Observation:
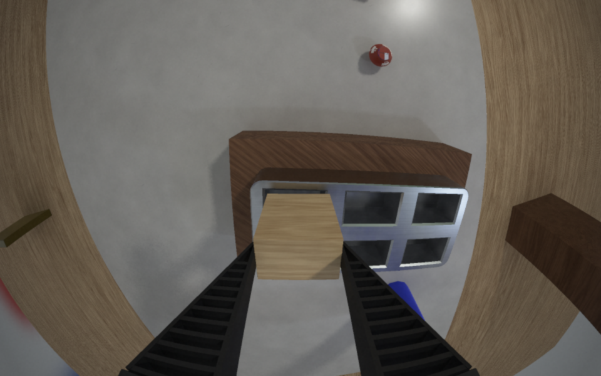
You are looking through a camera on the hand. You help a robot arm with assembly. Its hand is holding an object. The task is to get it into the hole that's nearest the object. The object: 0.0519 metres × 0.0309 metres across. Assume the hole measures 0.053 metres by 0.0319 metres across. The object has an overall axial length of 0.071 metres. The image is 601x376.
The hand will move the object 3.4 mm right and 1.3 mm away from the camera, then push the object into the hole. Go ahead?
No. That move goes the wrong way. Shift the object 3.4 mm left and 1.3 mm away from the camera. Then slide it straight in.

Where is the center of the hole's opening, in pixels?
(294, 207)

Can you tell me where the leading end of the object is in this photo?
(298, 210)

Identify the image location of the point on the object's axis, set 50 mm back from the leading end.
(298, 242)

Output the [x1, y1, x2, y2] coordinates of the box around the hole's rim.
[264, 190, 325, 224]

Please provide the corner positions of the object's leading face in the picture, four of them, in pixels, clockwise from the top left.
(267, 193), (329, 193), (327, 226), (269, 226)

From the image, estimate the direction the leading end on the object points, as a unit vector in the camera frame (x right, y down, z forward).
[-0.01, -0.35, 0.94]

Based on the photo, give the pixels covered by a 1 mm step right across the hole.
1.1

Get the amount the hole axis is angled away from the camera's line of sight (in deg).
25°

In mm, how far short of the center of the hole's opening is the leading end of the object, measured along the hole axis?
8.0 mm

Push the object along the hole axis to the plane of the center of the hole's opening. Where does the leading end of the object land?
(298, 206)
